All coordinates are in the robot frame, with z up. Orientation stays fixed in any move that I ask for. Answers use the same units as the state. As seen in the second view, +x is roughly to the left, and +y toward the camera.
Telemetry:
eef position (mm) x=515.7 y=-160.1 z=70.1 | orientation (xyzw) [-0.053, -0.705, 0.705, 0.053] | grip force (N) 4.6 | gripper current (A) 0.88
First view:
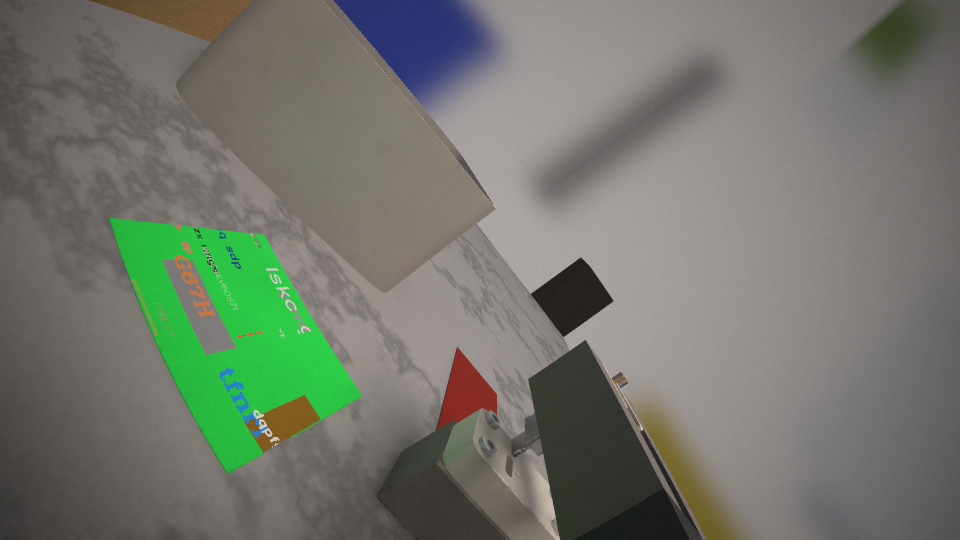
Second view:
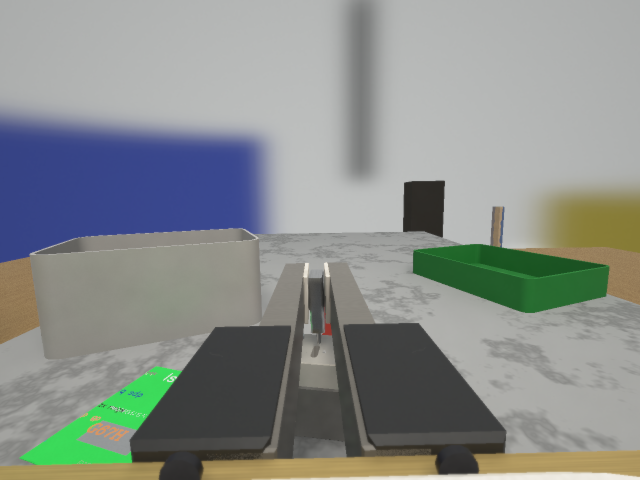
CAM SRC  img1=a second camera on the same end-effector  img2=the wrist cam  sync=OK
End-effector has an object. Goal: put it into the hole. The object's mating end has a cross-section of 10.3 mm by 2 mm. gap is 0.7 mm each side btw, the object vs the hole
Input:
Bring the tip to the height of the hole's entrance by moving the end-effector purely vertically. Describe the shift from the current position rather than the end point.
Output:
x=0.0 y=0.0 z=-0.8
